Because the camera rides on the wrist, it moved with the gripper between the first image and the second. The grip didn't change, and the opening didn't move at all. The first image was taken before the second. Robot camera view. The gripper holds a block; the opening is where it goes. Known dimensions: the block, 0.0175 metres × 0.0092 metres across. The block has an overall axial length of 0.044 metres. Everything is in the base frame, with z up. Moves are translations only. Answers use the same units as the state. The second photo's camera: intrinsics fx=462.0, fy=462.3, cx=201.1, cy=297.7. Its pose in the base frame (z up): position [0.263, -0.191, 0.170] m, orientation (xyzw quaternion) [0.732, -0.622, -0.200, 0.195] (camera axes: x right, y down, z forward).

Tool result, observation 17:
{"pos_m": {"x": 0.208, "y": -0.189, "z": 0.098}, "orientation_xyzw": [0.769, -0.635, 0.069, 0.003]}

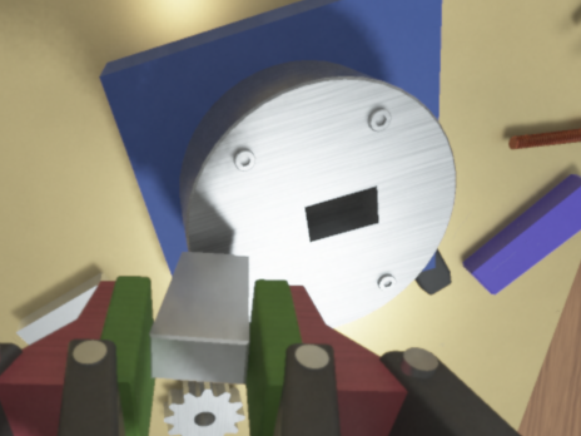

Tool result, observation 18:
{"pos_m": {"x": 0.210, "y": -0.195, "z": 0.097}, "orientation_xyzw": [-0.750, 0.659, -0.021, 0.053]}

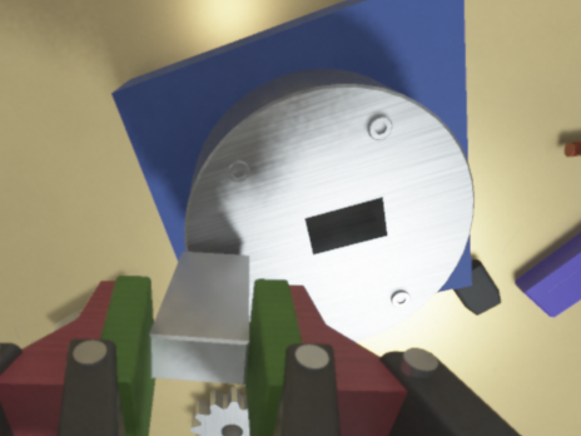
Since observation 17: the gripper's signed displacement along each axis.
{"x": 0.002, "y": -0.006, "z": -0.001}

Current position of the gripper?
{"x": 0.210, "y": -0.195, "z": 0.097}

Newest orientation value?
[-0.750, 0.659, -0.021, 0.053]

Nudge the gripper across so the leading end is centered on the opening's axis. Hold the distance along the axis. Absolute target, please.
{"x": 0.226, "y": -0.226, "z": 0.097}
